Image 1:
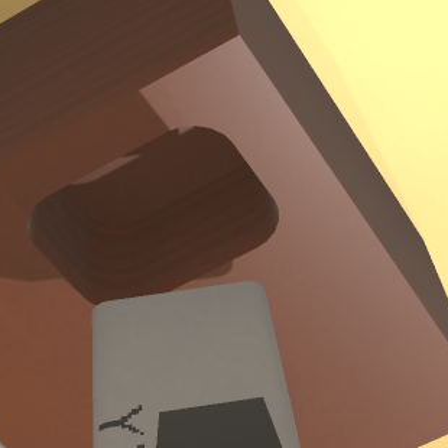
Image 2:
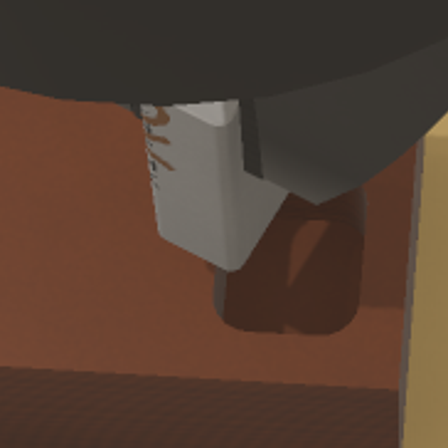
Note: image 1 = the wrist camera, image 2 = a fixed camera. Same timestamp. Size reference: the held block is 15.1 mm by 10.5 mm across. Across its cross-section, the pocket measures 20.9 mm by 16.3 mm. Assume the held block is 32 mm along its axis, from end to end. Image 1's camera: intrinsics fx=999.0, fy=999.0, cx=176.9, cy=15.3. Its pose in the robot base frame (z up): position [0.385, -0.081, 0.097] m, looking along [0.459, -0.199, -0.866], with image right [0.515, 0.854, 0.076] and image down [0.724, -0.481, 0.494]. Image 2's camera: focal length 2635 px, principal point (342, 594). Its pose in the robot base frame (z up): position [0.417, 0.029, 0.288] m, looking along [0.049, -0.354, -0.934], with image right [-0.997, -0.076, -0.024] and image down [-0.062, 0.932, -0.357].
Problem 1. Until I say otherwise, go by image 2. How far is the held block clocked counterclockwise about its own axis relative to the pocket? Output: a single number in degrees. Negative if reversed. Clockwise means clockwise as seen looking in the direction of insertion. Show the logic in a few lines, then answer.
Across its tip, its midline runs from (187, 179) to (271, 221)
Matched to the pocket, that would run from (181, 197) to (277, 203)
So it's rolled about 25° clockwise
Final answer: -25

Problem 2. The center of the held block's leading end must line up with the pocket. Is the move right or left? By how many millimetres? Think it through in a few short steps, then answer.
Tip at (229, 200), pocket at (290, 249)
Gap along the axis ≈ 7.4 mm
Pushed straight in, it lands at (233, 233)
Its miss has a component of 54.8 px left
Scale that way ≈ 8.96 px/mm
Offset = 54.8 / 8.96 = 6.1 mm
Final answer: 6.1 mm right

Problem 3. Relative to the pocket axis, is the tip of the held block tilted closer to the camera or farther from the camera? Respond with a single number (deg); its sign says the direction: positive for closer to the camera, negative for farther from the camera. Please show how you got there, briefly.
Tip at (229, 200)
20 mm back along its center line: (221, 107)
If it were straight, that would be at (217, 102)
The difference has a component of 4.7 px closer to the camera
At about 8.54 px/mm, that's 4.7 / 8.54 = 0.6 mm
Its back end leans asin(0.6 / 20) = 2° that way, so its tip points farther from the camera
Final answer: -2

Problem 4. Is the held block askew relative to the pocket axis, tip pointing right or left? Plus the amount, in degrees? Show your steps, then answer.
Tip at (229, 200)
20 mm back along its center line: (221, 107)
If it were straight, that would be at (217, 102)
The difference has a component of 4.2 px right
At about 9.8 px/mm, that's 4.2 / 9.8 = 0.4 mm
Its back end leans asin(0.4 / 20) = 1° that way, so its tip points left
Final answer: 1 degree left

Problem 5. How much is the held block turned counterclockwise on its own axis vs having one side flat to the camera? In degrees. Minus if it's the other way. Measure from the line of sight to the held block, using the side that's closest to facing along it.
-34

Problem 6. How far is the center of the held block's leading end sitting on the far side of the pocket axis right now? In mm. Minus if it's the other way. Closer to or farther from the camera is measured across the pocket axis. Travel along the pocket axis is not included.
2.7
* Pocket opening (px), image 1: (154, 223)
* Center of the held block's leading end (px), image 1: (183, 333)
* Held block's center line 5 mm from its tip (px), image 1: (188, 377)
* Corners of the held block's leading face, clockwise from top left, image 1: (89, 301), (263, 276), (271, 363), (107, 387)
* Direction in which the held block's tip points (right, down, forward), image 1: [-0.08, -0.46, 0.88]
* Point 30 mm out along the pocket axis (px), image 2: (278, 106)
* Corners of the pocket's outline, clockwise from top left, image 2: (226, 162), (370, 170), (356, 338), (209, 329)
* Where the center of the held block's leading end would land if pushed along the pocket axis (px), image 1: (176, 273)

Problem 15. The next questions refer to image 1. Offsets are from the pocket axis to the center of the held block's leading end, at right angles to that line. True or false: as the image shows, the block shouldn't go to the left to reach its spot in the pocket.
False

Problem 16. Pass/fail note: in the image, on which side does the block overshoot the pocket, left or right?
Right

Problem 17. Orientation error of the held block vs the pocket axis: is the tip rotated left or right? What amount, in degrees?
0 degrees

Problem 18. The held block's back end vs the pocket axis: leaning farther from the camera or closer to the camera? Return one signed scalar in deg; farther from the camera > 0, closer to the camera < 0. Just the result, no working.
-2
